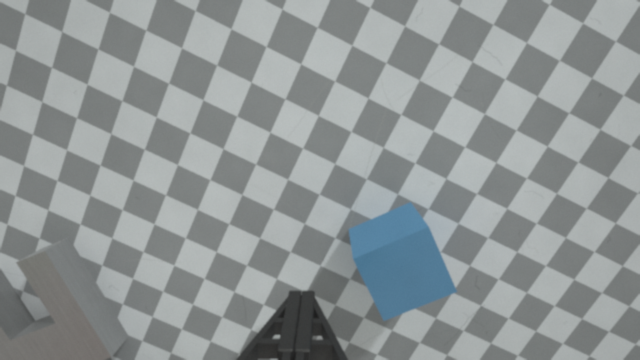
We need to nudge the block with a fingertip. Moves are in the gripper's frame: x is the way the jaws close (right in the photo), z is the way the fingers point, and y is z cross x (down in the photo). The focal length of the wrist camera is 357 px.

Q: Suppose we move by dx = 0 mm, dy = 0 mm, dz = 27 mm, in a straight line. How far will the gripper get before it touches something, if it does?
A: About 16 mm

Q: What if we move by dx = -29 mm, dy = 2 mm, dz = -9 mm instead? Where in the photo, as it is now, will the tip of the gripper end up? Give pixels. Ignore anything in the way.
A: (226, 314)

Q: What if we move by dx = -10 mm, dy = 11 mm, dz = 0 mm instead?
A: (277, 320)

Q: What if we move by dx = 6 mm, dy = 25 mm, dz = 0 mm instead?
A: (317, 351)
